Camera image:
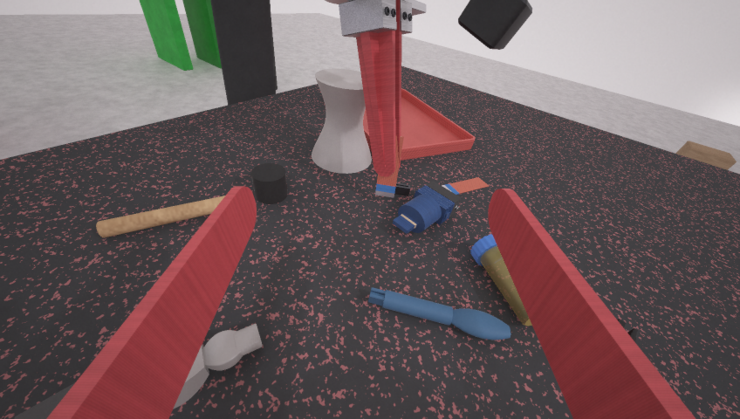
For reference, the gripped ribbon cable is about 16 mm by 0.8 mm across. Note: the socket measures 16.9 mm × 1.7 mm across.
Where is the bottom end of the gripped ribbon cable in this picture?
(384, 196)
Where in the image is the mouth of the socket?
(399, 184)
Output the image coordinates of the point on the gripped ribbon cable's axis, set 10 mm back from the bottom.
(386, 185)
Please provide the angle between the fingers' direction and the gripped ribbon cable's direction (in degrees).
11
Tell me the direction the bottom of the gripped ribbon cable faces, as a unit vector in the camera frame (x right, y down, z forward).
[-0.11, 0.89, 0.45]
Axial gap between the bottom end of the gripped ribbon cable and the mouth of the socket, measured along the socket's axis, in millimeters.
0.7 mm
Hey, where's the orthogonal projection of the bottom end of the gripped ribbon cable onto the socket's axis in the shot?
(399, 184)
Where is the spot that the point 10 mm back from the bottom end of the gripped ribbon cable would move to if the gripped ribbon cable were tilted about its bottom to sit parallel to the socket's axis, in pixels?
(386, 186)
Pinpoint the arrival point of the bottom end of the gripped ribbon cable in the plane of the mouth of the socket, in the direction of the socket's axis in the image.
(384, 196)
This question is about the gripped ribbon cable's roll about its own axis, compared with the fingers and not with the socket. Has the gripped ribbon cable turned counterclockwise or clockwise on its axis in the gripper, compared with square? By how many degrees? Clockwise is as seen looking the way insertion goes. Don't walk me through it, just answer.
23 degrees counterclockwise
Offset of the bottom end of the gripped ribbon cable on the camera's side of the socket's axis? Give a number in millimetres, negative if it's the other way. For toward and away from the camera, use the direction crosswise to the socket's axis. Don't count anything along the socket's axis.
22.0
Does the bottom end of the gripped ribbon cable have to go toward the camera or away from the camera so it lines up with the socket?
Away
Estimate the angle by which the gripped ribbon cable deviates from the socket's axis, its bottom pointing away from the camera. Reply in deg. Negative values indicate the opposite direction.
-14
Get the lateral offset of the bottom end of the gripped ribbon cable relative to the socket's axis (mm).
24.2
